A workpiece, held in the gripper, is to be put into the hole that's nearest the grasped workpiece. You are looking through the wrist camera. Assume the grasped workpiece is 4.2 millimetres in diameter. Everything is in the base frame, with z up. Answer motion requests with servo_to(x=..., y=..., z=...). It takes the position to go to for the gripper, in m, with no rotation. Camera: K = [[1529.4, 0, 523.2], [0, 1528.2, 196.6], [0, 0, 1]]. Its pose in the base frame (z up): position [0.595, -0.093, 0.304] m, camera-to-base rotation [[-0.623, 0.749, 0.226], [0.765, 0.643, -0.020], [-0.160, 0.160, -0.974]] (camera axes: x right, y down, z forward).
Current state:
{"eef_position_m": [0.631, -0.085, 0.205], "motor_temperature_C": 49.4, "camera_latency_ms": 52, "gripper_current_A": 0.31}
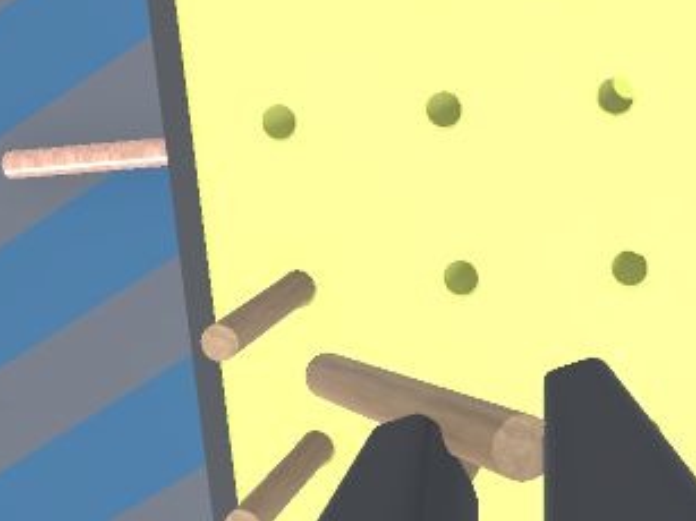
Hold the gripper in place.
servo_to(x=0.631, y=-0.085, z=0.205)
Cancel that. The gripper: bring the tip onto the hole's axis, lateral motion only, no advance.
servo_to(x=0.632, y=-0.082, z=0.205)
